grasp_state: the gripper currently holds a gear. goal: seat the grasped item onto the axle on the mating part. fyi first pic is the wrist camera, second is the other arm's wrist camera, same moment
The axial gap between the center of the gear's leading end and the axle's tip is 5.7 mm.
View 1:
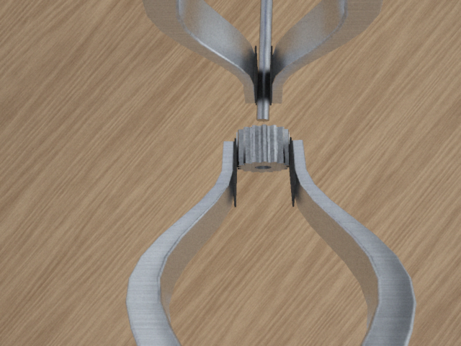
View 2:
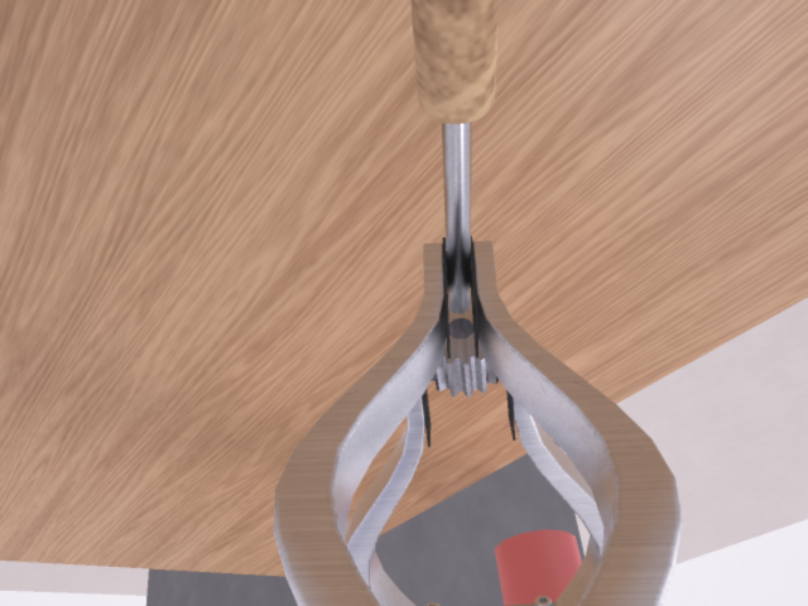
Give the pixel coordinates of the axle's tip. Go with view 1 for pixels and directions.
(262, 120)
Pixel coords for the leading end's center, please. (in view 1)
(262, 132)
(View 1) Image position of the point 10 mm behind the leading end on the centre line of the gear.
(263, 156)
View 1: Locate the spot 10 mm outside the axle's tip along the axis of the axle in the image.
(262, 144)
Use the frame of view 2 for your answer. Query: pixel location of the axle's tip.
(459, 304)
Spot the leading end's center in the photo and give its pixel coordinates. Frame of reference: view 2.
(460, 328)
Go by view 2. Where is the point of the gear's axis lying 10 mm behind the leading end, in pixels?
(463, 352)
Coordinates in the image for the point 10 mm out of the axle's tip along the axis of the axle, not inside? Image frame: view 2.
(459, 326)
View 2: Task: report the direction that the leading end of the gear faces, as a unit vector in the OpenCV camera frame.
[-0.12, -0.63, -0.77]
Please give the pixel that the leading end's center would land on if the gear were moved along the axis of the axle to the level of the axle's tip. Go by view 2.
(460, 315)
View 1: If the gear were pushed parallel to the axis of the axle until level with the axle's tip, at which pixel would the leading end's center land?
(263, 118)
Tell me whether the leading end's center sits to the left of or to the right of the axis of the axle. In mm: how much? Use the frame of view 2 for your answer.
right, 0.3 mm
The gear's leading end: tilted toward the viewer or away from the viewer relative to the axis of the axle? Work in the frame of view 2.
away
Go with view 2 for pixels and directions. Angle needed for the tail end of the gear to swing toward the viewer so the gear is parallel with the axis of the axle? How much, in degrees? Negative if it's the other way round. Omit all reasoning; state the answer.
-6
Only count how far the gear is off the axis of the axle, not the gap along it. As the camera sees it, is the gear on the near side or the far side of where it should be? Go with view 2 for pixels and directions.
the near side
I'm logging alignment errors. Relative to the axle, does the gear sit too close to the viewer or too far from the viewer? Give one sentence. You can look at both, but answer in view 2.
It sits too close to the viewer.
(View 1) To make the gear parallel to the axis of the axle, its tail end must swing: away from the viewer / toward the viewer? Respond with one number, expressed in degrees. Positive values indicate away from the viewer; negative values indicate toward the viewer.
6
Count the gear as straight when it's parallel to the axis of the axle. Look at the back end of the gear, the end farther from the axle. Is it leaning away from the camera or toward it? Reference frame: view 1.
Toward it
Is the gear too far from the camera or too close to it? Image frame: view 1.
Too close to the camera, by 3.3 mm.
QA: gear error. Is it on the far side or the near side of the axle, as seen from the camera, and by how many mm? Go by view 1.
Near side, 3.3 mm
